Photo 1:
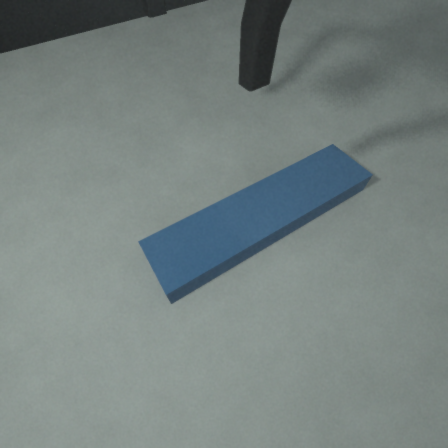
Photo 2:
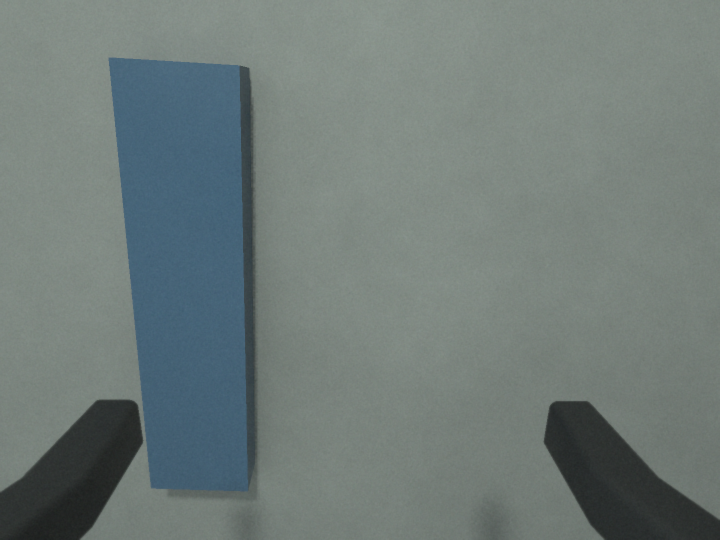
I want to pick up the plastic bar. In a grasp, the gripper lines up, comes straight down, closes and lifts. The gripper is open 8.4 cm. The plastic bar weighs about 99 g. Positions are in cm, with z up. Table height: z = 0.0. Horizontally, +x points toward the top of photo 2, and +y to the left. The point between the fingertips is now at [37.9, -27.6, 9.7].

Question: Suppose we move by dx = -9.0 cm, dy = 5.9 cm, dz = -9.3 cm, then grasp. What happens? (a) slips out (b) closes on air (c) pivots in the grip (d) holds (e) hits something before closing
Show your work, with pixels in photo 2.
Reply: Open fingertips: [117, 467] and [310, 467]
Their height above the table: 0.4 cm
Way in: clear.
The fingers overlap it by 1.2 cm from their tips.
Width at the pads: 3.9 cm
Once gripped, the pads press on it head-on.
Weight: about 99 g
Center of mass: [195, 298], 8.1 cm horizontally from the middle of where it's gripped
The pads can hold that.
Answer: d
